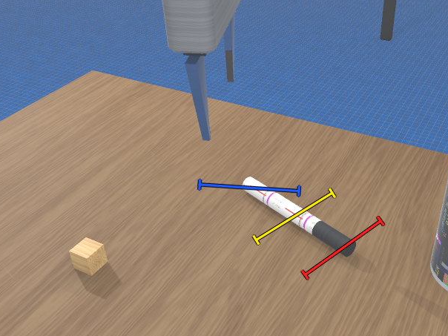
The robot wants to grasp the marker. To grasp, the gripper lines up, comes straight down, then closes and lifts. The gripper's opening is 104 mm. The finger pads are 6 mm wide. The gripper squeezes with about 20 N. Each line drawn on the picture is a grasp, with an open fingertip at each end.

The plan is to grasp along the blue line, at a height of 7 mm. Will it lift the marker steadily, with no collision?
No.
